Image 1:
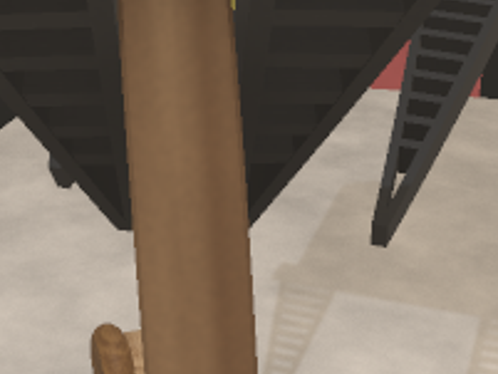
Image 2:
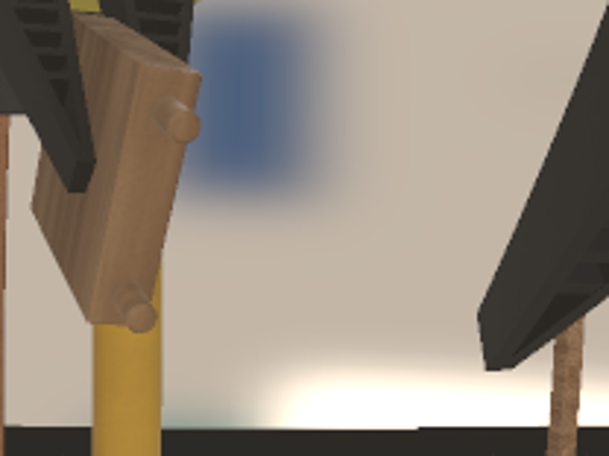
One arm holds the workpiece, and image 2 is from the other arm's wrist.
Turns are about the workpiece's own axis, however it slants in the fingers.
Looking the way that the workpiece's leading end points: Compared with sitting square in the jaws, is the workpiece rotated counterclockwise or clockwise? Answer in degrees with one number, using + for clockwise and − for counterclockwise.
-3.6

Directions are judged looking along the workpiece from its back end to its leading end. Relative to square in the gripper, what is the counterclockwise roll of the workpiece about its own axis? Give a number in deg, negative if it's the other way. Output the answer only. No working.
+3.6
